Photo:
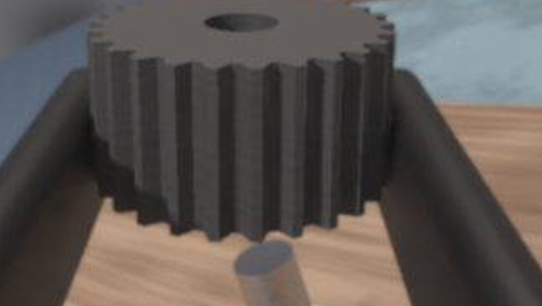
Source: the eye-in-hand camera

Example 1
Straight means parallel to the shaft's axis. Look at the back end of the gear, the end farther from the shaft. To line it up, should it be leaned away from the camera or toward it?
Away
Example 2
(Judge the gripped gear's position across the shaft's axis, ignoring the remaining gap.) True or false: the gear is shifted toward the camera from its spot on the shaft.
True
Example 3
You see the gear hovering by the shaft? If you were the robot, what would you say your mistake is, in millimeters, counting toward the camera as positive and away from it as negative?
+1.6 mm
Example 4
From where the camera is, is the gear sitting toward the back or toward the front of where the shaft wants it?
front
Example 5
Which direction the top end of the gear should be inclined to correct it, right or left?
It should be inclined to the left.
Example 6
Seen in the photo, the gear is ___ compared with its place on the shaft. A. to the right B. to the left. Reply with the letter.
A
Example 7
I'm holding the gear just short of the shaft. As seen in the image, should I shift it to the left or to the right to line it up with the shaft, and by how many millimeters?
To the left, 1.2 mm
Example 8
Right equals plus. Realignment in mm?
-1.2 mm
